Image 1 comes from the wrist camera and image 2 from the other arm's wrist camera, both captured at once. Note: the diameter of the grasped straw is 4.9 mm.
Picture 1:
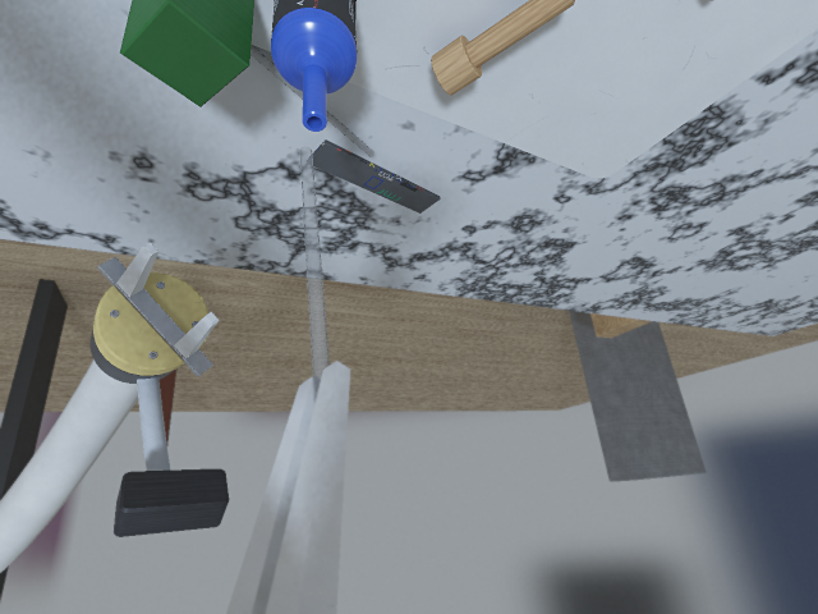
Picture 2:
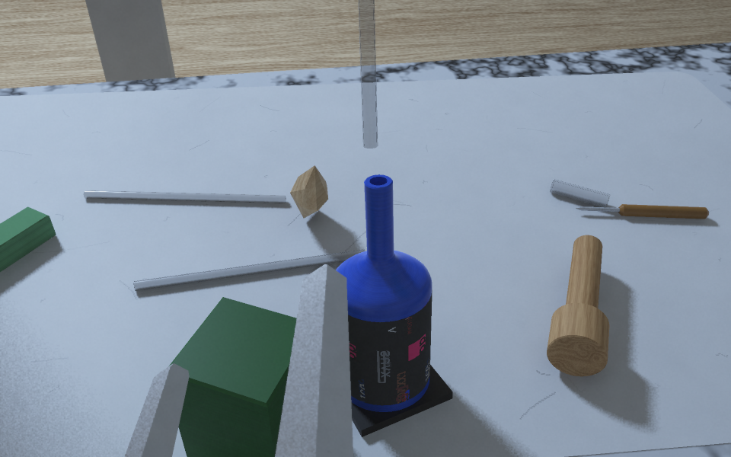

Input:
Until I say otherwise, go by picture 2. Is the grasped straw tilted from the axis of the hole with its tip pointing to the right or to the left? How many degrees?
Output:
0°
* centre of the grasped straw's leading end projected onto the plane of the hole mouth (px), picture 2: (371, 185)
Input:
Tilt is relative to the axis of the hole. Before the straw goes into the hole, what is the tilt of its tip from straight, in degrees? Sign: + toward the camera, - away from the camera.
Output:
+7°
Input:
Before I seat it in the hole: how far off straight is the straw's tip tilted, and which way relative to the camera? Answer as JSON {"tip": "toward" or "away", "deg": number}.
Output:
{"tip": "toward", "deg": 7}
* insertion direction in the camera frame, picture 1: [-0.10, -0.88, 0.47]
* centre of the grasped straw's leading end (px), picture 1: (305, 151)
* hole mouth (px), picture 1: (314, 122)
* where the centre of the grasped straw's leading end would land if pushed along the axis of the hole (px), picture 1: (306, 125)
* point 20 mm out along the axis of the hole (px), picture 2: (376, 127)
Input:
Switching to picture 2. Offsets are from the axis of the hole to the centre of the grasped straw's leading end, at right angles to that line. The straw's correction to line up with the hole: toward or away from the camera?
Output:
Away
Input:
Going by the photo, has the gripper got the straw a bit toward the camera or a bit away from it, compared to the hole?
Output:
A bit toward the camera, 3 mm.
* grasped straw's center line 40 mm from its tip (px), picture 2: (366, 20)
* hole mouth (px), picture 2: (378, 180)
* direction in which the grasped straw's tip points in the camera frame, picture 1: [-0.17, -0.82, 0.55]
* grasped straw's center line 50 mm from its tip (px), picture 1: (312, 243)
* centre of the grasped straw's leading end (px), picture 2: (370, 146)
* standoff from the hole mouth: 15 mm
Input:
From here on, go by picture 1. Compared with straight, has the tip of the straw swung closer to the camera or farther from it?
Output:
farther
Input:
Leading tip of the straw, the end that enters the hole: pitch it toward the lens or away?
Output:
Toward the lens
